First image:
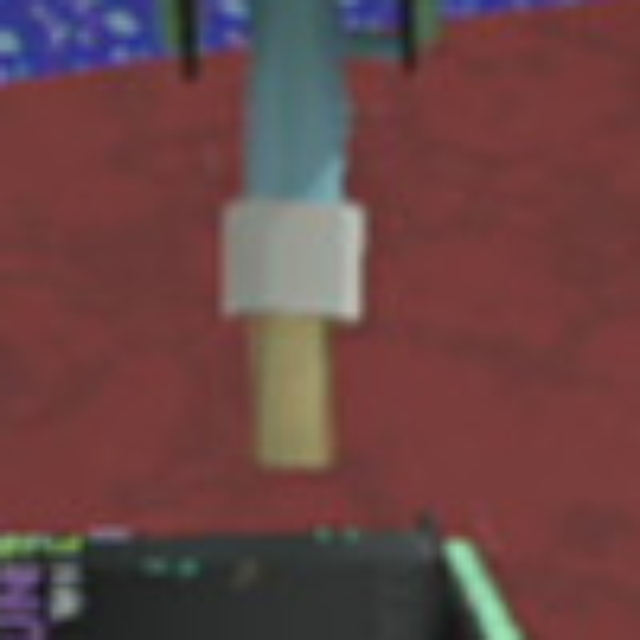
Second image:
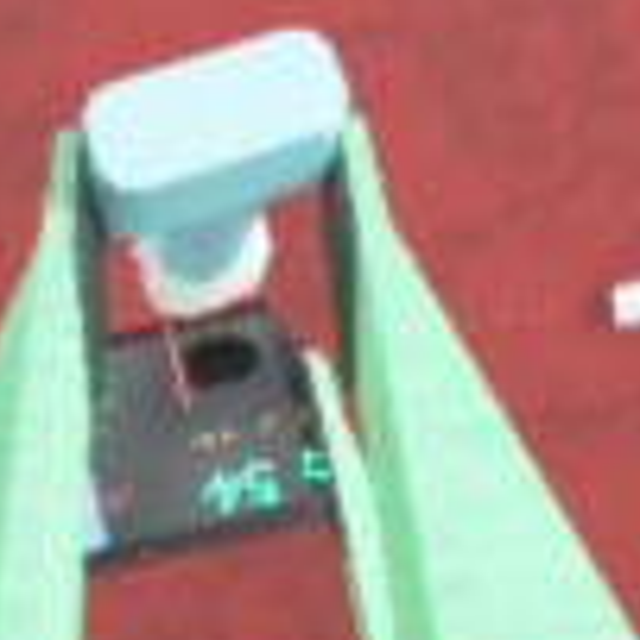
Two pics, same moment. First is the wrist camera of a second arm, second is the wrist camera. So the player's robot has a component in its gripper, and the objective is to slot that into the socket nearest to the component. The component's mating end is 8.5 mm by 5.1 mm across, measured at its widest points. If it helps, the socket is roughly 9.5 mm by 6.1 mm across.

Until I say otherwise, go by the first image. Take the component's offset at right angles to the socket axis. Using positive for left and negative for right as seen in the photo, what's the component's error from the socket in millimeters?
+2.2 mm
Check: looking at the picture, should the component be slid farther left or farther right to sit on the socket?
Farther right
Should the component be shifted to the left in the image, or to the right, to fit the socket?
It should be shifted to the right.
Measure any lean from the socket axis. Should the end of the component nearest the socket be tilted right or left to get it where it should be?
right
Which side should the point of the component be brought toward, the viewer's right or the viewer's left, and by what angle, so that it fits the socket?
The viewer's right, 2.6°
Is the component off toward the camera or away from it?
away
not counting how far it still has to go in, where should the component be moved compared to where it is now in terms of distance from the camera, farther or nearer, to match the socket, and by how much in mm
nearer, 7.5 mm
